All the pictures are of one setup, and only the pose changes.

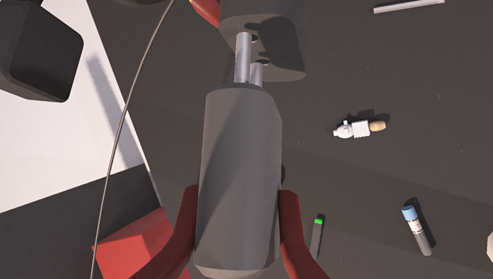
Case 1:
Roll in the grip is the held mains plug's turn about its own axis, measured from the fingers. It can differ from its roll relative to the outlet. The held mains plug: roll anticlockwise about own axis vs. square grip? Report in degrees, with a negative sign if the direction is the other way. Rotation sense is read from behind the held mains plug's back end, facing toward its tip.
14
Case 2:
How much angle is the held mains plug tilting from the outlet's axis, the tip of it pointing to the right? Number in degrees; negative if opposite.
-1
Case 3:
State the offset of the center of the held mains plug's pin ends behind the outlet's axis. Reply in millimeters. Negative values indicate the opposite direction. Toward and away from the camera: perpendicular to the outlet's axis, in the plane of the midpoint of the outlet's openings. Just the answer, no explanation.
-8.3
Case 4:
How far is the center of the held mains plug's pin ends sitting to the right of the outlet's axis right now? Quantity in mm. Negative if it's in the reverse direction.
-2.0
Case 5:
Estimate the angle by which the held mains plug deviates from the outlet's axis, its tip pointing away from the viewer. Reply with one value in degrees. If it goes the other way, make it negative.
4
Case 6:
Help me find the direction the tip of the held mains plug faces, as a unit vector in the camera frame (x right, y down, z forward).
[0.05, -0.97, 0.22]

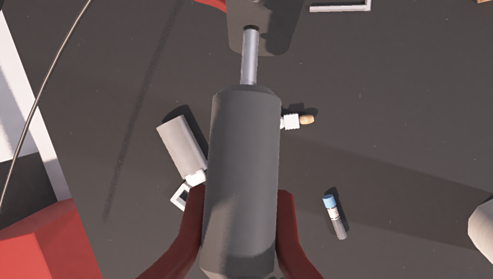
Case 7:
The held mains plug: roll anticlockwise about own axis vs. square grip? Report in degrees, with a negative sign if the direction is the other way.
0
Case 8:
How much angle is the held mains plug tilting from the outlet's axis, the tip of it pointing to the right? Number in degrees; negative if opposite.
0
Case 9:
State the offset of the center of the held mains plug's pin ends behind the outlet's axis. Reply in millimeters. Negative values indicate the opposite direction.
0.0
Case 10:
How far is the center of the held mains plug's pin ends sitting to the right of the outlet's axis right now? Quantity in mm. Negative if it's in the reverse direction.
0.0
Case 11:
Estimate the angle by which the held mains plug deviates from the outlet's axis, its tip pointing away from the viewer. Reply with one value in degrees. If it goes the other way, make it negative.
0
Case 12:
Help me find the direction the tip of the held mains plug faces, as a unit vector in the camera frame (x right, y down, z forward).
[0.06, -0.99, 0.16]

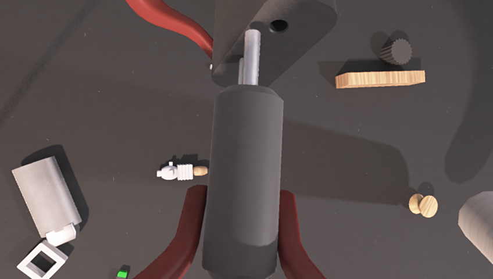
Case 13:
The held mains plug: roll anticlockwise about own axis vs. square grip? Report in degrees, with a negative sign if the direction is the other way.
-5
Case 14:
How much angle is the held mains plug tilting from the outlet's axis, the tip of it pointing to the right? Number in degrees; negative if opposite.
3
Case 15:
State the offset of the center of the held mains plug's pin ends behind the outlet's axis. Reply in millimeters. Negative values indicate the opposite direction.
-2.4
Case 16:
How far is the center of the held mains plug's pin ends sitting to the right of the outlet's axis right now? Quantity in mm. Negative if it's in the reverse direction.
-4.3
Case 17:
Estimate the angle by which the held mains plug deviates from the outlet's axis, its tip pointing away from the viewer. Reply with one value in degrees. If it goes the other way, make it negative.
-11
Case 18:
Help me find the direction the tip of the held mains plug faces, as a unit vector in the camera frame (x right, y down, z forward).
[0.06, -0.99, 0.16]

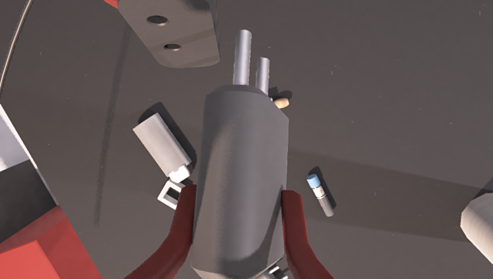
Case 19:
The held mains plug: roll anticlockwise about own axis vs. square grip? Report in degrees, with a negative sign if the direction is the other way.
21
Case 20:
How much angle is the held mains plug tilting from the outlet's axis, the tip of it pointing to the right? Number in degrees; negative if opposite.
7
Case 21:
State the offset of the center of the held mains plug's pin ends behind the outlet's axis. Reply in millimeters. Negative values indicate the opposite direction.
0.6
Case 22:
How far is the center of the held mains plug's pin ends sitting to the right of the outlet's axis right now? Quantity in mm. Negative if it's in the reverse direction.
26.8
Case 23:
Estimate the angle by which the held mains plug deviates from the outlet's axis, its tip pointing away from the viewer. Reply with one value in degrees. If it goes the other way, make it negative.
3
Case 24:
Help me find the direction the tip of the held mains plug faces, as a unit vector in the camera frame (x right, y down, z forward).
[0.06, -0.99, 0.16]

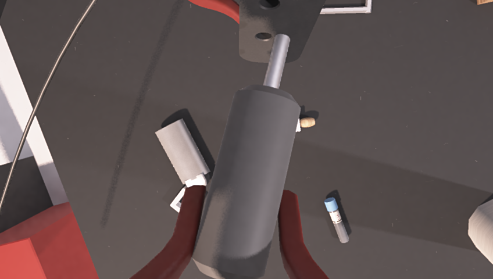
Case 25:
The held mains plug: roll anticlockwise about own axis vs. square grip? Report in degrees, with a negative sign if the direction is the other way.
0
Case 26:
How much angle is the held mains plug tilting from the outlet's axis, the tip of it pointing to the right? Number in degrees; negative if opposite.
11
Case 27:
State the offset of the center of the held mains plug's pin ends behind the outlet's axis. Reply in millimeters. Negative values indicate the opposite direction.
4.6
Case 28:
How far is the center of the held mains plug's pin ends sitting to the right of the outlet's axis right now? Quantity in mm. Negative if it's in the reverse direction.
4.2
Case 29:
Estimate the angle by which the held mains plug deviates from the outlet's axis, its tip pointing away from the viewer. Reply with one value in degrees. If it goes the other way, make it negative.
2
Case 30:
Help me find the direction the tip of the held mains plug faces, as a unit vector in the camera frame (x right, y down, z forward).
[0.24, -0.96, 0.18]
